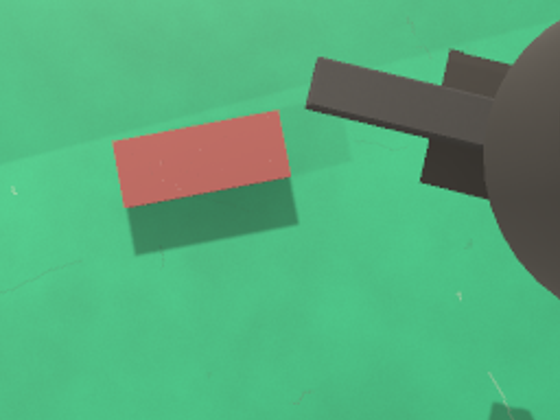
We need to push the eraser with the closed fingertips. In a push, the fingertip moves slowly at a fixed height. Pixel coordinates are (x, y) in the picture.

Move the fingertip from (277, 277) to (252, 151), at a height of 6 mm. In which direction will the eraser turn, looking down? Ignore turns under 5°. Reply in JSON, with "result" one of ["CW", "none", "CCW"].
{"result": "CCW"}
